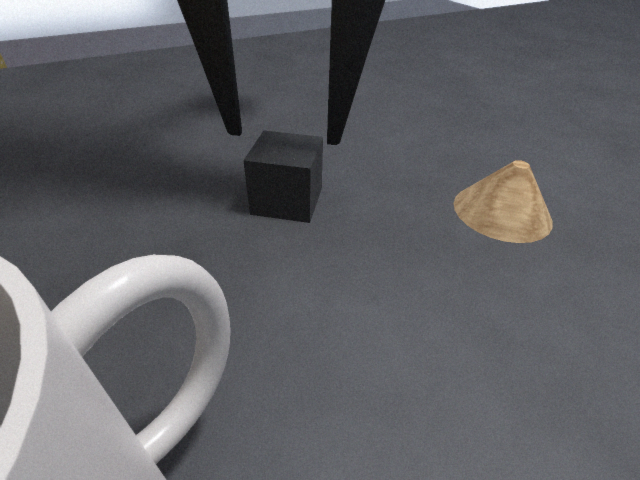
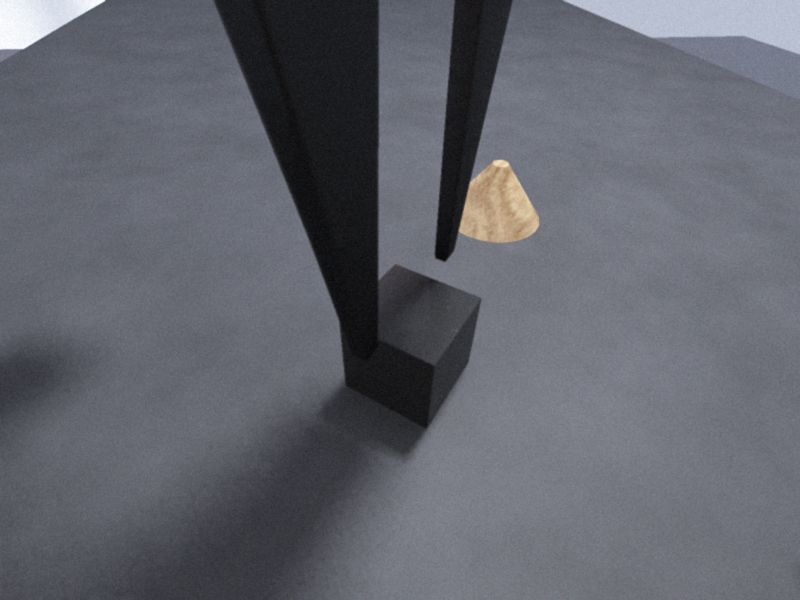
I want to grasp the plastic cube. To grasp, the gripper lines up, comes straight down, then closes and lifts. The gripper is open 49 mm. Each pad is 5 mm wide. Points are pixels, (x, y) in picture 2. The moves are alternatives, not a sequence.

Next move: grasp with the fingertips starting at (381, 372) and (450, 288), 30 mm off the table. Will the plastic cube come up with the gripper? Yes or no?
Yes

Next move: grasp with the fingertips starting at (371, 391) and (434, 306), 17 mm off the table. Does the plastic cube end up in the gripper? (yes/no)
yes

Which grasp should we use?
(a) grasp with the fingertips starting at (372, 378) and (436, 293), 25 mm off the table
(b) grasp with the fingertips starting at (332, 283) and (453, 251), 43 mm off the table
(a)

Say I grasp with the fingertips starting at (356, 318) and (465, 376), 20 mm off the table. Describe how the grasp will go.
It's held firmly, and lifts cleanly.

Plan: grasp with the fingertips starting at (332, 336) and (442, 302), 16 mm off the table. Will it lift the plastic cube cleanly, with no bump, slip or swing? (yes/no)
no

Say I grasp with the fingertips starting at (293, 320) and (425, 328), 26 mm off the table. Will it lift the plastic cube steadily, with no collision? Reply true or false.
false

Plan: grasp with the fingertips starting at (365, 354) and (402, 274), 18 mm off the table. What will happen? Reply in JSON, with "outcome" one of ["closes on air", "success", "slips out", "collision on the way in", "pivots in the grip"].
{"outcome": "collision on the way in"}

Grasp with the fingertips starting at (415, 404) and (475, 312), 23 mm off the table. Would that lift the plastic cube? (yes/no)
yes

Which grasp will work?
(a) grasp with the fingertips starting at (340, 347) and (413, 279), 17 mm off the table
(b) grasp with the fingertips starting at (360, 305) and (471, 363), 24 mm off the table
(b)
